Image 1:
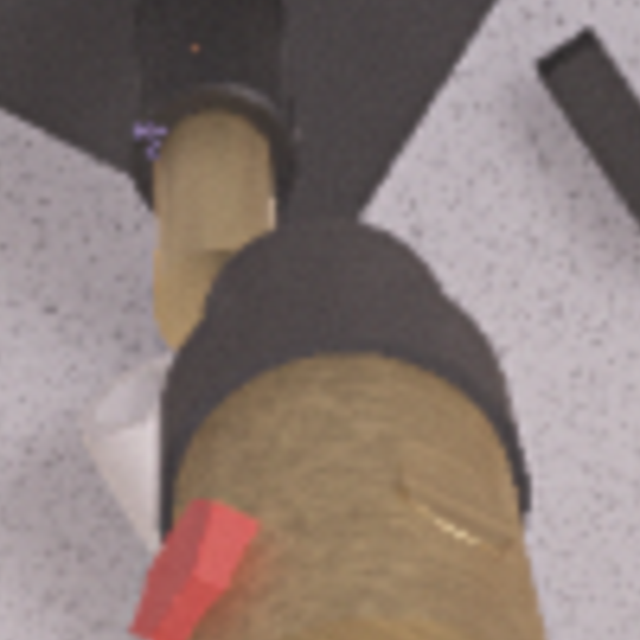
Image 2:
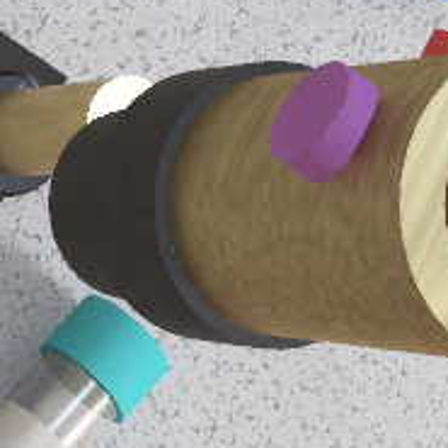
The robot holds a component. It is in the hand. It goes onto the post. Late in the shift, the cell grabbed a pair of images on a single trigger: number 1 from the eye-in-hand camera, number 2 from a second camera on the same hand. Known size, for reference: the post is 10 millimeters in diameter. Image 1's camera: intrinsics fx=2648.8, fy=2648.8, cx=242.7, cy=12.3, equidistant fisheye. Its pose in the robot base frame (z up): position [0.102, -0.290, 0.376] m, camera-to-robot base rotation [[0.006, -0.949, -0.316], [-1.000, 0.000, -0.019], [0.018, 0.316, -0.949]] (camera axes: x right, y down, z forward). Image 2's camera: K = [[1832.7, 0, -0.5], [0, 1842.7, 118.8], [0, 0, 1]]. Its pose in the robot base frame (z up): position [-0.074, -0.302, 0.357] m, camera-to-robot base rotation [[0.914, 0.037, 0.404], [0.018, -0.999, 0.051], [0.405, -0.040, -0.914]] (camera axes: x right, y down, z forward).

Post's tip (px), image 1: (217, 307)
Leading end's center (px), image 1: (324, 331)
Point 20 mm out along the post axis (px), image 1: (220, 426)
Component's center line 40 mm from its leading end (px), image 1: (354, 599)
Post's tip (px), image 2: (130, 124)
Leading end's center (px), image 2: (132, 204)
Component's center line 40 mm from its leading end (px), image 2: (362, 205)
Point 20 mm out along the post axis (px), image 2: (230, 116)
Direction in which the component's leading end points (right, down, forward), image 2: [-0.40, 0.04, 0.91]
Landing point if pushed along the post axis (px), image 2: (121, 204)
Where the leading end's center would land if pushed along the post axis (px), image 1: (323, 317)
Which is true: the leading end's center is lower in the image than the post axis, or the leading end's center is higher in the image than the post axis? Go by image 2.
Lower
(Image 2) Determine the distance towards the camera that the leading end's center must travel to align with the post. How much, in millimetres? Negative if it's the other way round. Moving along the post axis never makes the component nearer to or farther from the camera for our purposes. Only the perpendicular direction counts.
-1.4
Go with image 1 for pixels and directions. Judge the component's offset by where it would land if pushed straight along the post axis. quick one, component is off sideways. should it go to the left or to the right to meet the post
to the left
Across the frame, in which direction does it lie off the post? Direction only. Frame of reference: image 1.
right
